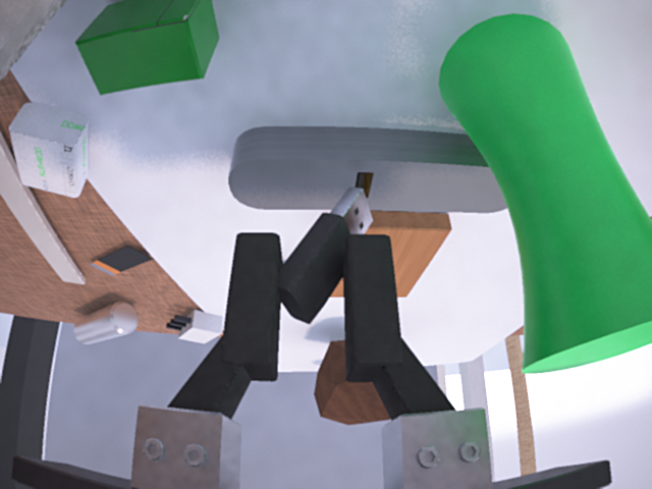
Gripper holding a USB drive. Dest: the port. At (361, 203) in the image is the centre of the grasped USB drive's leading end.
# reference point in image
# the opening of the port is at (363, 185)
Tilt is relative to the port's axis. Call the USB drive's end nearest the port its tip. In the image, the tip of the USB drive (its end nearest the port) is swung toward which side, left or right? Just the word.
right
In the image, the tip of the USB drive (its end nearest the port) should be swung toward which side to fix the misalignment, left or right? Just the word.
left
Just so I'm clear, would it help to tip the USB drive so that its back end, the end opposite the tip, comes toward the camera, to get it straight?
No
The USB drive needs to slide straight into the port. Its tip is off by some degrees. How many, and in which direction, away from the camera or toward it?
10 degrees, away from the camera.
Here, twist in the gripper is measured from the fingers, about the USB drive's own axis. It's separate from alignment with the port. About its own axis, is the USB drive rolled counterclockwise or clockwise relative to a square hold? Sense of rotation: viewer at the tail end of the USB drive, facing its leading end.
Counterclockwise
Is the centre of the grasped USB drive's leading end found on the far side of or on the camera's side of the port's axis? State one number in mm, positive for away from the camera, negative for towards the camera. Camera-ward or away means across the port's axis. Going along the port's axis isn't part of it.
-2.3
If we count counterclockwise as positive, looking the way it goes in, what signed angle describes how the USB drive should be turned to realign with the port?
-24°
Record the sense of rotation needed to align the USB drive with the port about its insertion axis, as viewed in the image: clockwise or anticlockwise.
clockwise
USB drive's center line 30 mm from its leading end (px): (304, 286)
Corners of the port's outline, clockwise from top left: (357, 172), (374, 172), (368, 198), (353, 197)
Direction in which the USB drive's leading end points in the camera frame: [0.50, -0.72, 0.48]
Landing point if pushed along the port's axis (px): (359, 181)
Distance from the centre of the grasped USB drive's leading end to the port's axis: 2.4 mm
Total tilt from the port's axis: 32°
